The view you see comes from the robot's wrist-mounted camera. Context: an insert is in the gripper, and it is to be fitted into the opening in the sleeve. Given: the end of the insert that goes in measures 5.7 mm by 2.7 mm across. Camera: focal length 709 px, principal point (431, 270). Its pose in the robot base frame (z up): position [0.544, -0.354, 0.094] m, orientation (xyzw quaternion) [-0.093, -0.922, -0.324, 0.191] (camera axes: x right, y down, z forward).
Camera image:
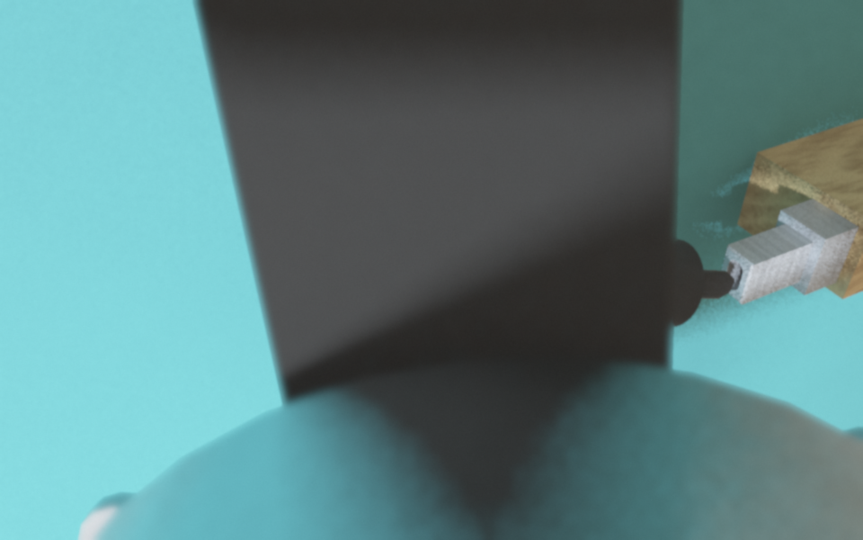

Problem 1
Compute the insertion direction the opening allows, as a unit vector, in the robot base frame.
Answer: [-1.00, 0.00, 0.00]

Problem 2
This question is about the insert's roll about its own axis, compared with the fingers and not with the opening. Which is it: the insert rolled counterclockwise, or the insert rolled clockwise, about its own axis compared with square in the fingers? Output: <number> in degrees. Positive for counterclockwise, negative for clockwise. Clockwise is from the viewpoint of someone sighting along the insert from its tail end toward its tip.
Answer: -9

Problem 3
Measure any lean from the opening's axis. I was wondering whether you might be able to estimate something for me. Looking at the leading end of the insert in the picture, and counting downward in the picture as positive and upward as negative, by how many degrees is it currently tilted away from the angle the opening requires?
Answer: +17°

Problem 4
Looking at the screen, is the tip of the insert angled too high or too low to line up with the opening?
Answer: Too low

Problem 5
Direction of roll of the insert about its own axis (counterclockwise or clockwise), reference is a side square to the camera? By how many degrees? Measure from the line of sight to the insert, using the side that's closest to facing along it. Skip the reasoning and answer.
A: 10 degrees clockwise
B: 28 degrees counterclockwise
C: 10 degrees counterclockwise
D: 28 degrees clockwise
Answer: D

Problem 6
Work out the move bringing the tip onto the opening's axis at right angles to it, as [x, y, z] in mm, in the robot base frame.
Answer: [0.0, 0.0, -1.8]

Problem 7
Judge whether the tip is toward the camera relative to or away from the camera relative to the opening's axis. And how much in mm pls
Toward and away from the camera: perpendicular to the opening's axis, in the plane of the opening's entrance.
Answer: 1.2 mm toward

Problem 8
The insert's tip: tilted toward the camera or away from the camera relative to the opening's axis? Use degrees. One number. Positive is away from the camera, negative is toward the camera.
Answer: 12

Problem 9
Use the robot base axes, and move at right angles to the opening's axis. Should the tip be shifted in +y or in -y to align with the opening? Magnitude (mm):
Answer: 0.0 mm
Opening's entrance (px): (733, 275)
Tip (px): (729, 285)
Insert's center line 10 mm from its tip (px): (688, 283)
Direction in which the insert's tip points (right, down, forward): [0.91, 0.03, 0.41]
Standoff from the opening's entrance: 2.7 mm
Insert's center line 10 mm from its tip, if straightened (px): (686, 301)
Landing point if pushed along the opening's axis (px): (740, 280)
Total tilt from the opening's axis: 20 degrees
